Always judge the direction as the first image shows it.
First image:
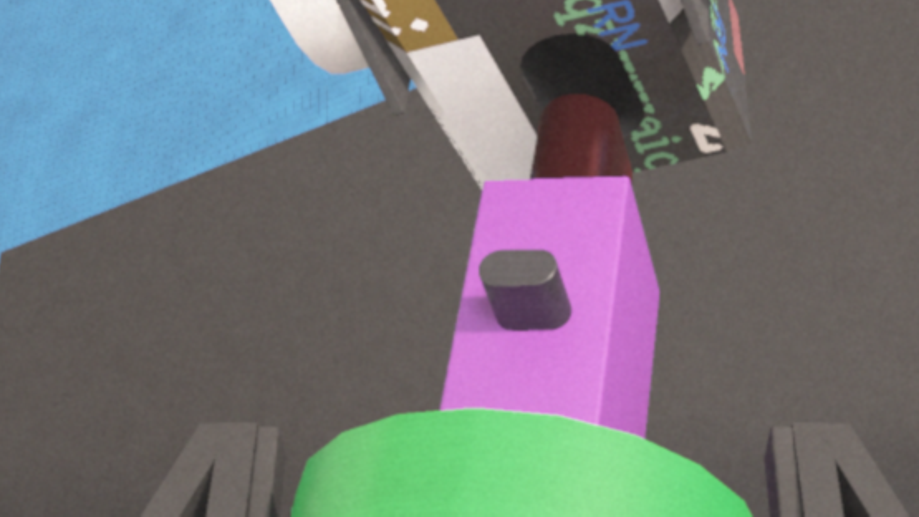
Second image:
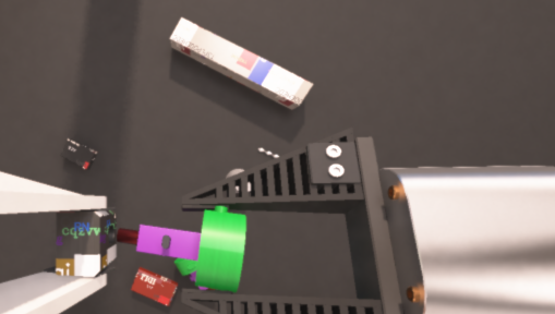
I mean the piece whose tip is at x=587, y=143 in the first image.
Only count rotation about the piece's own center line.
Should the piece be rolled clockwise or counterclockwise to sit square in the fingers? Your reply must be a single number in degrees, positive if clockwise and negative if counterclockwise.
12.2
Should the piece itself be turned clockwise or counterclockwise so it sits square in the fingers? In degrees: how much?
clockwise, 12.2°
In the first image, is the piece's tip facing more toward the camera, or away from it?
away
